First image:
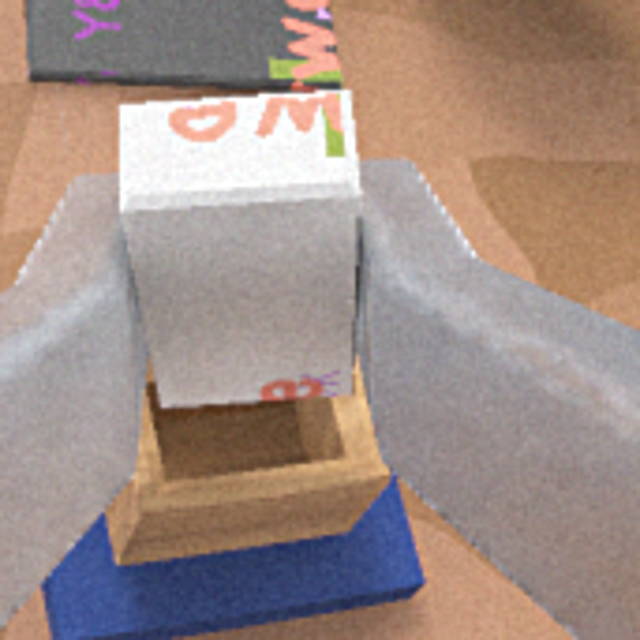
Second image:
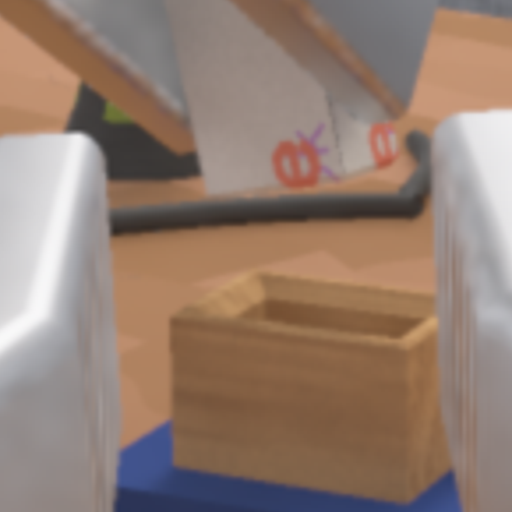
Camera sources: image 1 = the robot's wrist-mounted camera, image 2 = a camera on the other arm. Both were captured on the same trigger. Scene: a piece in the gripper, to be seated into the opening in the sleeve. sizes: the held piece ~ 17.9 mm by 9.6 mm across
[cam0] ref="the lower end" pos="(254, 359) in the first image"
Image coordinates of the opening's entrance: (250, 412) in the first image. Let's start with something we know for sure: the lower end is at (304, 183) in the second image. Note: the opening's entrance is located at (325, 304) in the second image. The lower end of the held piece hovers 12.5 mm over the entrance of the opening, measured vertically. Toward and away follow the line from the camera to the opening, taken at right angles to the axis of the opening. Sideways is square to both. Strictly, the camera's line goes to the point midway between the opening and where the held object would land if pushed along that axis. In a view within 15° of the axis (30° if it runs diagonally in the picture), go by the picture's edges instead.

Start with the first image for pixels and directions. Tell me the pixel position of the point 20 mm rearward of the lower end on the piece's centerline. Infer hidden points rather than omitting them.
(245, 252)

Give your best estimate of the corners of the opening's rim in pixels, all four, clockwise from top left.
(147, 373), (326, 353), (352, 450), (169, 475)

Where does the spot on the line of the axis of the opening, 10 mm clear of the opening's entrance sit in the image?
(273, 371)

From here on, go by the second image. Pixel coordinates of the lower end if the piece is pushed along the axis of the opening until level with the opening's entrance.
(305, 300)

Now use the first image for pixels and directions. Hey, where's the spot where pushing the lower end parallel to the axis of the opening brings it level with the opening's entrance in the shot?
(226, 412)

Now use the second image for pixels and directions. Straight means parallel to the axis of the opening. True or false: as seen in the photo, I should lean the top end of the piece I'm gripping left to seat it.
False

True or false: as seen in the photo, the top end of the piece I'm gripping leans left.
True

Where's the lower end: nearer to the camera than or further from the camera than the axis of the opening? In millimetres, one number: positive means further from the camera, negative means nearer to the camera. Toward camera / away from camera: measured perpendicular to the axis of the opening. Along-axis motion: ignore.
1

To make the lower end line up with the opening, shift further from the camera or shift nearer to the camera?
nearer

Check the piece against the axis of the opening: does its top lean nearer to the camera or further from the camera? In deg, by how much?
further, 10°

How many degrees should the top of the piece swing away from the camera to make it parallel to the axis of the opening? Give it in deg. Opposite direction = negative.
-10

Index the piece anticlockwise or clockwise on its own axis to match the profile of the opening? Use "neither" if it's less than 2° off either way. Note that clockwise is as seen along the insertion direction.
anticlockwise

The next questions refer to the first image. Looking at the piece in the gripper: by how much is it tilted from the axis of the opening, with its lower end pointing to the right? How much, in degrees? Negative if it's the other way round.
14

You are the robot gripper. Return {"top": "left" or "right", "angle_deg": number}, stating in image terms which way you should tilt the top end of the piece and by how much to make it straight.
{"top": "right", "angle_deg": 14}
